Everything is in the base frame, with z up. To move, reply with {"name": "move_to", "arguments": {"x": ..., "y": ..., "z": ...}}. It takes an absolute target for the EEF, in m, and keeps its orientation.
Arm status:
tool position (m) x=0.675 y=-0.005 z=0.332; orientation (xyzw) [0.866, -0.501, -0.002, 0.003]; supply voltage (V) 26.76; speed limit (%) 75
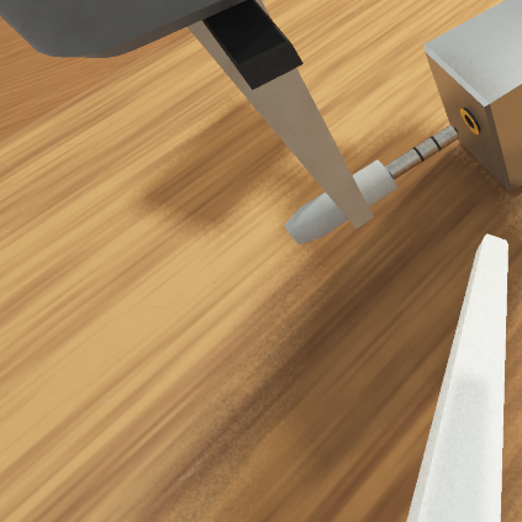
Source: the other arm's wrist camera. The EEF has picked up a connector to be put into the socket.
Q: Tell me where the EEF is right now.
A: x=0.675 y=-0.005 z=0.332
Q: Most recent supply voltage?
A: 26.76 V
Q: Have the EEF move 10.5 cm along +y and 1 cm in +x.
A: {"name": "move_to", "arguments": {"x": 0.685, "y": 0.100, "z": 0.332}}
